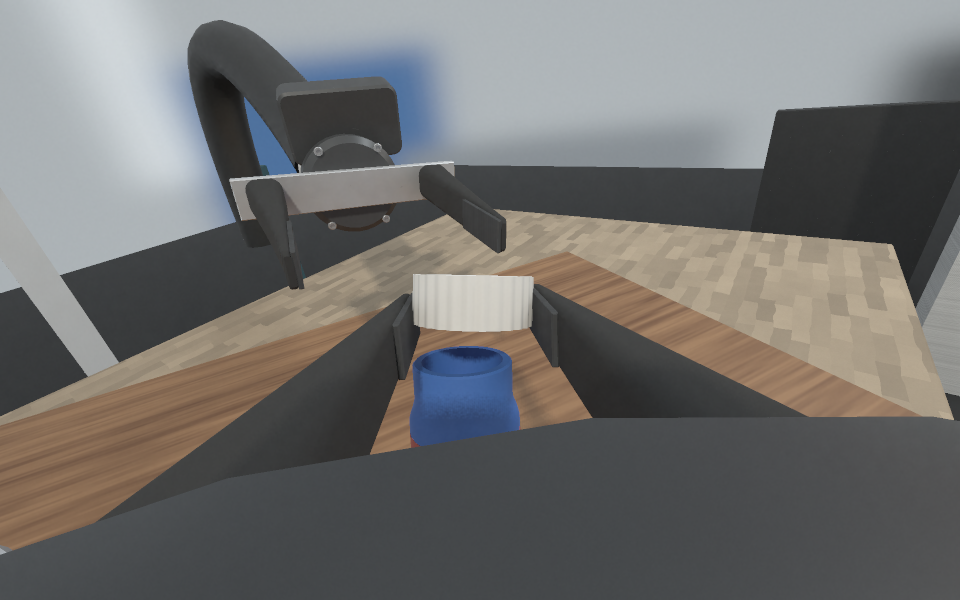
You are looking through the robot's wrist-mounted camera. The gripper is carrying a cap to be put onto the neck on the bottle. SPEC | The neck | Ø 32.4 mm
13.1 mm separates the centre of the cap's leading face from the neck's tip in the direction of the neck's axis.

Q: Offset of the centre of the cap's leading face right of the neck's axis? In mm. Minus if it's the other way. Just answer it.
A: 3.8

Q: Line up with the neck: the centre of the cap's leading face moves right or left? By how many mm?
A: Left, 3.8 mm

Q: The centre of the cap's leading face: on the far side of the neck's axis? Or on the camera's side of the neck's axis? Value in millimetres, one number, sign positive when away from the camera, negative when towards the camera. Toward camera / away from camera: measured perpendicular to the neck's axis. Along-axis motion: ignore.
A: -4.3

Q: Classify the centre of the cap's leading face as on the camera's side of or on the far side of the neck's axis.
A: Camera's side

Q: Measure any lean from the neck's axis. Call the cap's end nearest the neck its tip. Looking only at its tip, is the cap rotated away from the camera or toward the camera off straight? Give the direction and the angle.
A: Toward the camera, 5.9°

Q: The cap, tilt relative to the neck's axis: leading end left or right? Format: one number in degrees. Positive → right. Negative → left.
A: -3.6

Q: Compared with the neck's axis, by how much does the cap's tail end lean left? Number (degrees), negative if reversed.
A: -3.6

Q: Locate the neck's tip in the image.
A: (462,359)

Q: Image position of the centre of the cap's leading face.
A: (472,323)

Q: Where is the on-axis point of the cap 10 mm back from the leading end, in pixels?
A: (473,290)

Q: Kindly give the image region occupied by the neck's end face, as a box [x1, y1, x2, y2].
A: [414, 345, 509, 376]

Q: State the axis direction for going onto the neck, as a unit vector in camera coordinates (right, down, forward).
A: [0.04, 0.98, 0.17]

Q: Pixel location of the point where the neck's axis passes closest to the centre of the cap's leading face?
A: (460,320)

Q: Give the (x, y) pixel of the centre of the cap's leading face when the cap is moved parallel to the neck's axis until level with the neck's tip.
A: (474,363)
